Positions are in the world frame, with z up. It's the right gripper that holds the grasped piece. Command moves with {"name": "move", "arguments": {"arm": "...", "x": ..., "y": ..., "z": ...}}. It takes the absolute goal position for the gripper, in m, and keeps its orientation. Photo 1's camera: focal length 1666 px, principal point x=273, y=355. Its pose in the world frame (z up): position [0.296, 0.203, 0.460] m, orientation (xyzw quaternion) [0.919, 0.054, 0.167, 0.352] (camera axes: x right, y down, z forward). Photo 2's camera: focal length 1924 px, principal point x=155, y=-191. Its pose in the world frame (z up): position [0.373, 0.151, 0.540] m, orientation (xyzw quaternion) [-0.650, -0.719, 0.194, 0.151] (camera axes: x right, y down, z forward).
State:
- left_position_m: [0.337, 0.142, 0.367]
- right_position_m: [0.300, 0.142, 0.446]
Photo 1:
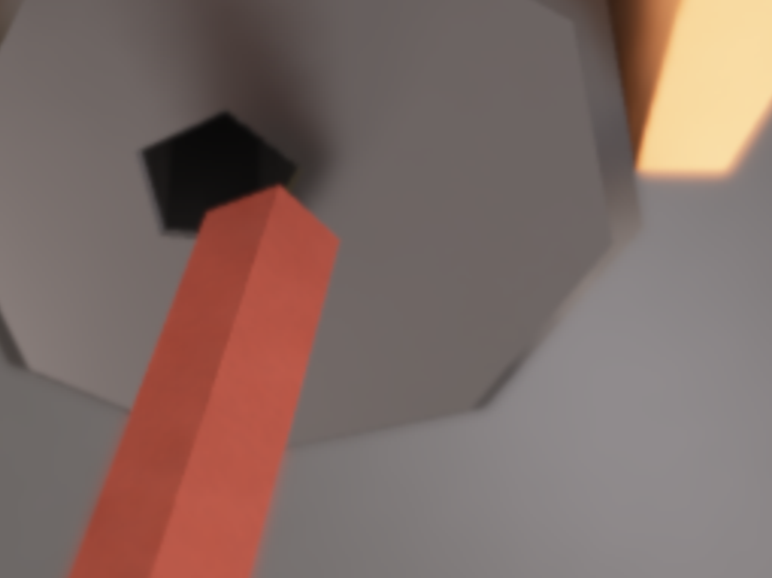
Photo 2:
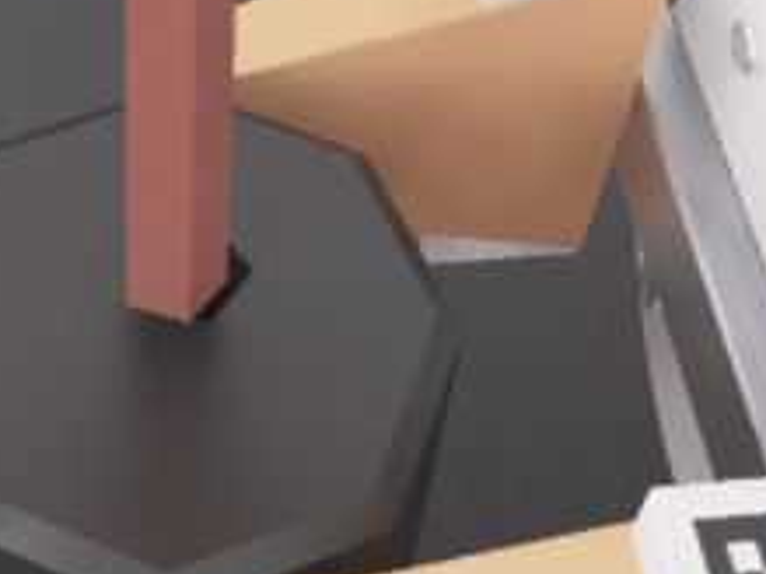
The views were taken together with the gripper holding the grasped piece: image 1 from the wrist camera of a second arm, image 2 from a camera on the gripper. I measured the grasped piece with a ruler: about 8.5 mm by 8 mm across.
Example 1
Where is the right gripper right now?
[0.300, 0.142, 0.446]
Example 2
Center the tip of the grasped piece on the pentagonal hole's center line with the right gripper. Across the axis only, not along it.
{"name": "move", "arguments": {"arm": "right", "x": 0.296, "y": 0.143, "z": 0.445}}
